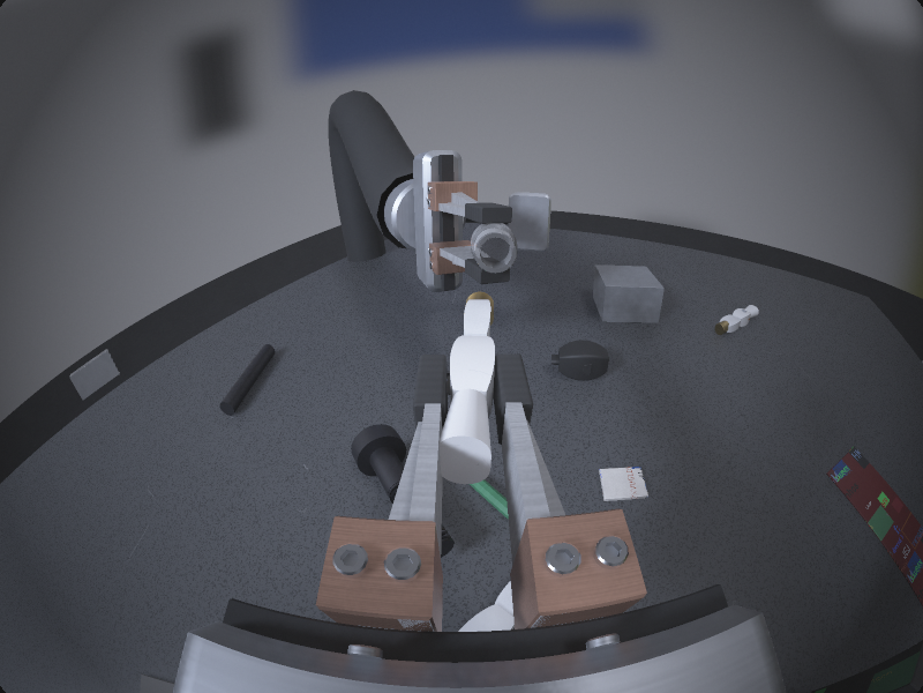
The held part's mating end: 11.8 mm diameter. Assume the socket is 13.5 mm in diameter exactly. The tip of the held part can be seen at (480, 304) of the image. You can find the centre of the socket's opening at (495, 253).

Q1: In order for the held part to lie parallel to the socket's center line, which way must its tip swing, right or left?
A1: left
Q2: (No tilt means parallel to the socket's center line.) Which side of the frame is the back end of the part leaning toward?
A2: Left
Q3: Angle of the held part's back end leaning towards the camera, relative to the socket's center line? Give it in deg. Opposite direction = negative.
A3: -1
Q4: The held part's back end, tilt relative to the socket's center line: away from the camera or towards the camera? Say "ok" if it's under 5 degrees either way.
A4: ok
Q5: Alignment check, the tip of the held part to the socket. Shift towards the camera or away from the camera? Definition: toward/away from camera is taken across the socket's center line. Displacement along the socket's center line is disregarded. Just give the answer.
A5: towards
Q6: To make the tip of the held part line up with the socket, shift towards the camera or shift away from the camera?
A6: towards
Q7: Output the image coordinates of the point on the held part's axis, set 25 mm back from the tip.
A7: (477, 331)
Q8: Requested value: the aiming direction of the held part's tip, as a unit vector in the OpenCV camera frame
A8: [0.09, -0.50, 0.86]
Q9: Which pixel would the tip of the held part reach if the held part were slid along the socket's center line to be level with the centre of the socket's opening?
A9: (479, 299)
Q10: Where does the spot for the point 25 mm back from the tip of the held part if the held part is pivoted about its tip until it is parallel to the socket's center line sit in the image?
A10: (481, 329)
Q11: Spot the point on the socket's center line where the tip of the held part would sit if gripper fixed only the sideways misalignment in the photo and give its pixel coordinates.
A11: (496, 256)
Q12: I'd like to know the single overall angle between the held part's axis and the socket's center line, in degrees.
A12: 4
